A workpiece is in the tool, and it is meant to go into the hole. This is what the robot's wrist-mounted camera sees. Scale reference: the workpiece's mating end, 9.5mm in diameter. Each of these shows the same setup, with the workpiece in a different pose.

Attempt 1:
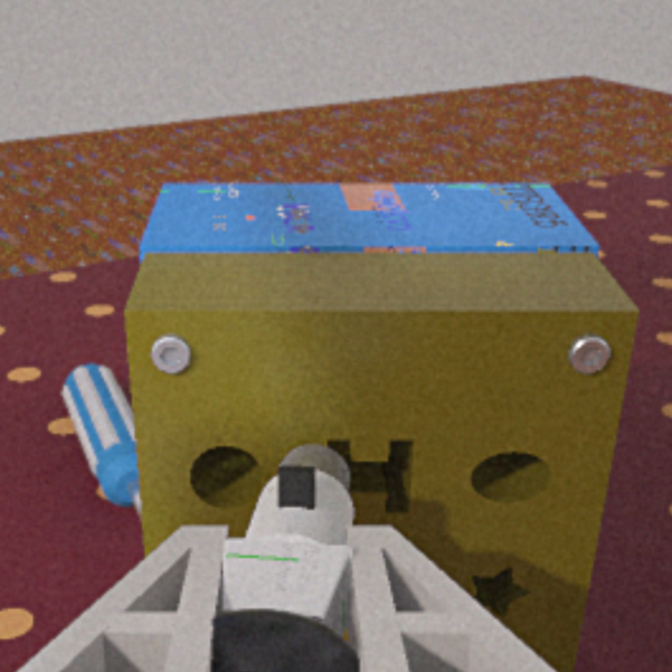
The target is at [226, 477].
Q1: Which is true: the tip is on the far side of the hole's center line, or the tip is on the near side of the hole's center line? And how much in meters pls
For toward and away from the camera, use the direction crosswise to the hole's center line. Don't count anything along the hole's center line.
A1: near side, 0.0019 m

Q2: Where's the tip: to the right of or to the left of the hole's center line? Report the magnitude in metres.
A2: right, 0.0117 m

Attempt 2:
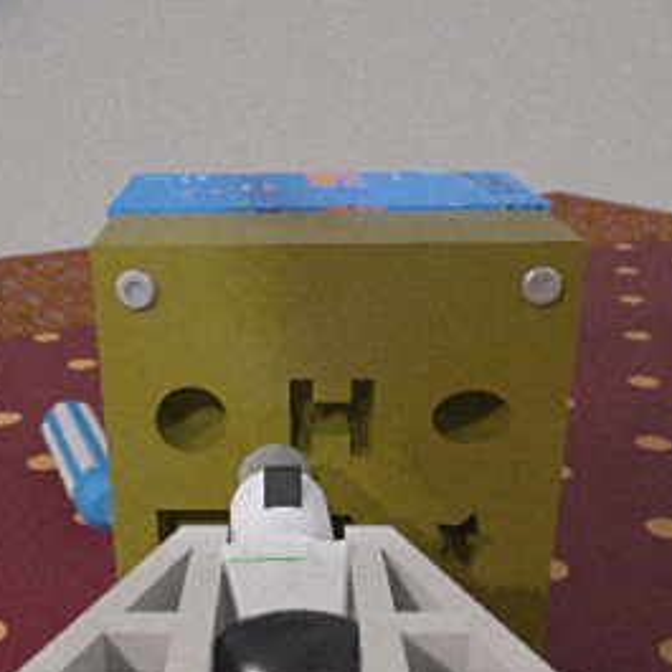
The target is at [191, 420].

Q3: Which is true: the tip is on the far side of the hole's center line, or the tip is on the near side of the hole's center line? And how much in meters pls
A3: far side, 0.0040 m

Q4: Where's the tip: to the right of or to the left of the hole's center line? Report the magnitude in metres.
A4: right, 0.0118 m

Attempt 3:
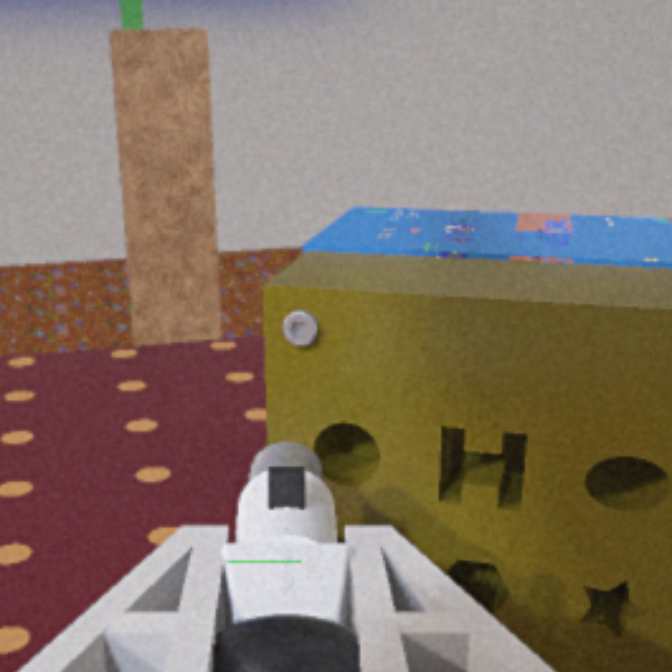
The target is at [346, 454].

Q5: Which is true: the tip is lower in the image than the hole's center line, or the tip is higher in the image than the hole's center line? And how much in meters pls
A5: higher, 0.0022 m

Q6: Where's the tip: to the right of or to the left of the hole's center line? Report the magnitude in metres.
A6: left, 0.0048 m

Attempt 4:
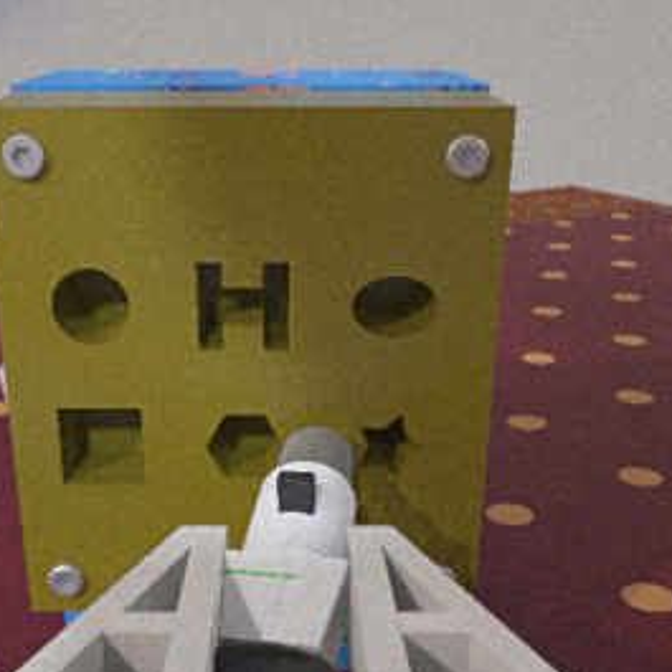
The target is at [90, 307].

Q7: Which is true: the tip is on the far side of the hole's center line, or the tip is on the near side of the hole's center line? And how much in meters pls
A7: far side, 0.0122 m

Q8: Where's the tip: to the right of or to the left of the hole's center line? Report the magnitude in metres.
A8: right, 0.0322 m

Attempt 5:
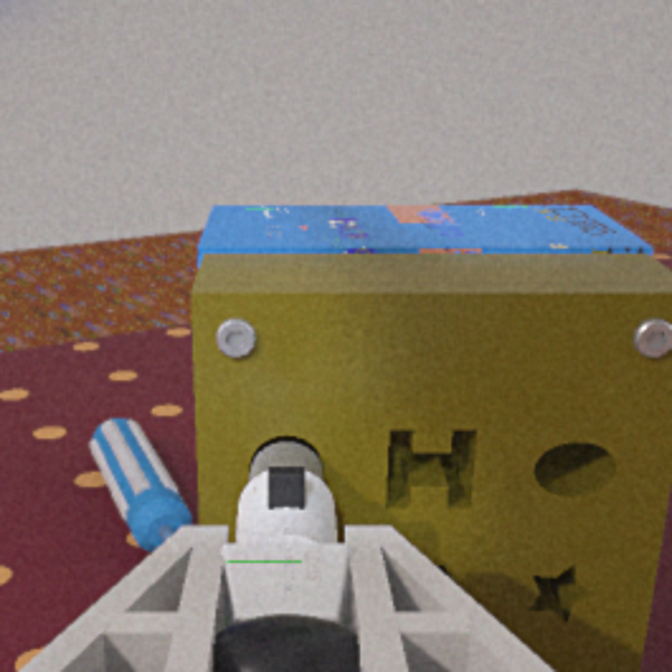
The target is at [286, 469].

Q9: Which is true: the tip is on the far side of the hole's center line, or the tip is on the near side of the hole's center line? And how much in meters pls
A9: far side, 0.0001 m

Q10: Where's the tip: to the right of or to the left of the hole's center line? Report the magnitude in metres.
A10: 0.0000 m

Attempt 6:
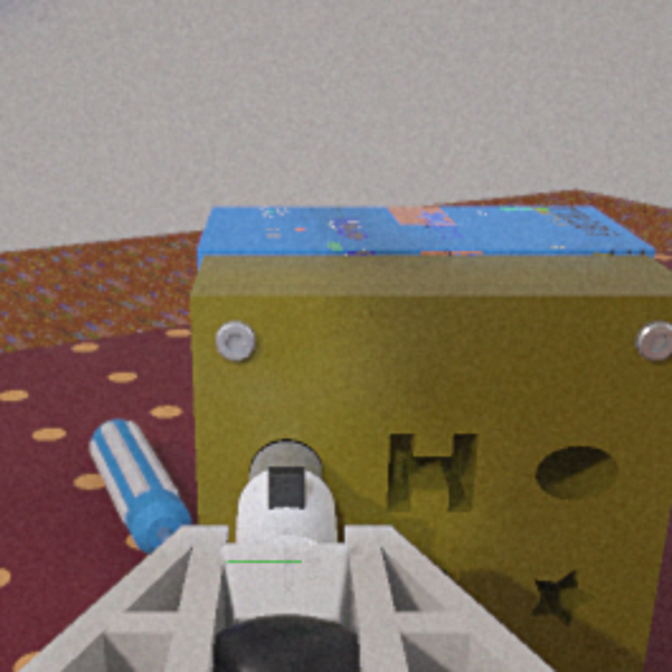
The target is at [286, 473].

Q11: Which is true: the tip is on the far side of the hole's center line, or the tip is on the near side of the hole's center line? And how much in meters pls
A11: 0.0000 m

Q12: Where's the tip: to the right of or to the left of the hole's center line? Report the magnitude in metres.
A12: 0.0000 m
